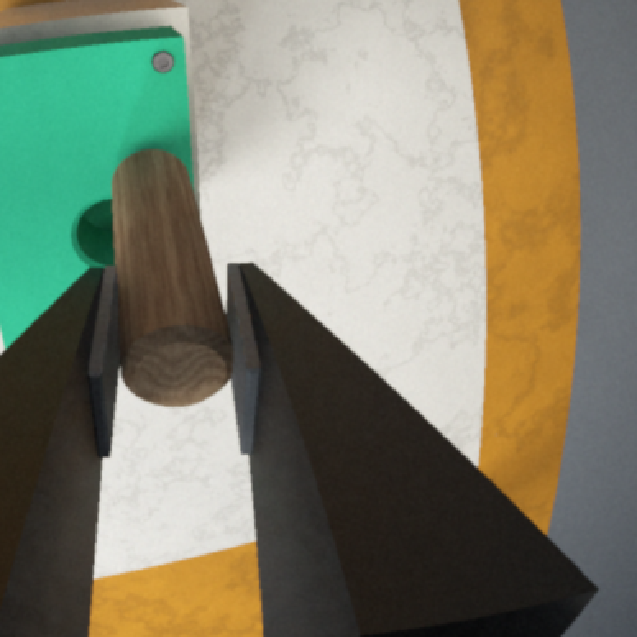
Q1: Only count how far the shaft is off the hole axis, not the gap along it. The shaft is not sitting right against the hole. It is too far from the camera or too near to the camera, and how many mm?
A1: Too near to the camera, by 14.4 mm.
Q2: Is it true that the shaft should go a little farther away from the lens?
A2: Yes
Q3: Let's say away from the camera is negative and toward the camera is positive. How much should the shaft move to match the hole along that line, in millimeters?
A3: -14.4 mm
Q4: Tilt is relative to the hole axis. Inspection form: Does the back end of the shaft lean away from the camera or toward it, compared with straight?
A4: The back end leans 9° away from the camera.
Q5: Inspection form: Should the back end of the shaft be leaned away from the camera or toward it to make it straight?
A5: The back end should be leaned 9° toward the camera.
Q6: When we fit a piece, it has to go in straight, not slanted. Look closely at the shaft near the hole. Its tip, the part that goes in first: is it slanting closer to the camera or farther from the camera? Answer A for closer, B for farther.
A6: A
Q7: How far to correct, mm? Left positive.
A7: 10.9 mm
